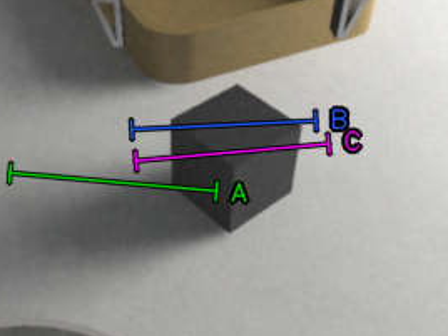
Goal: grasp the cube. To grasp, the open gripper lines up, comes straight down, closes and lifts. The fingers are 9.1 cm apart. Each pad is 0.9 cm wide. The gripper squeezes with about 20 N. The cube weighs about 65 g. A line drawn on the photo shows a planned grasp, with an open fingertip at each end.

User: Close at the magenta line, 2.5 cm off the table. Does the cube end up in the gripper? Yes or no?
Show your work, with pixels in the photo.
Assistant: Open fingertips: (135, 160) and (328, 143)
Way in: clear.
The fingers overlap it by 1.7 cm from their tips.
Width at the pads: 5.3 cm
Once gripped, the pads press on it about 20° from head-on.
Weight: about 65 g
Center of mass: (233, 157), 0.1 cm horizontally from the middle of where it's gripped
The pads can hold that.
Answer: Yes
